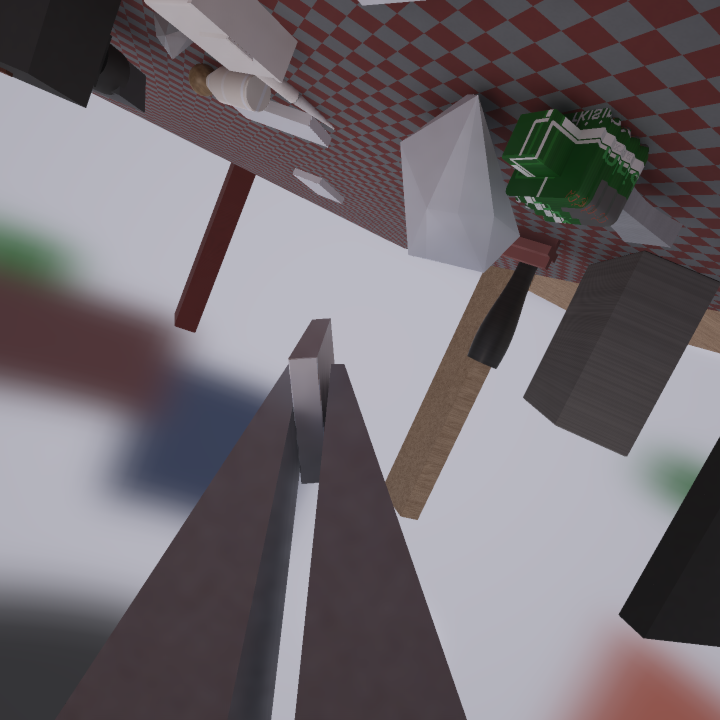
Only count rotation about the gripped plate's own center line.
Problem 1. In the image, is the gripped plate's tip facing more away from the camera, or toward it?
away

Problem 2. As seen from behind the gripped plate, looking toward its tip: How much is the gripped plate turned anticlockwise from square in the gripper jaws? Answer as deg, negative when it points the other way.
4.1
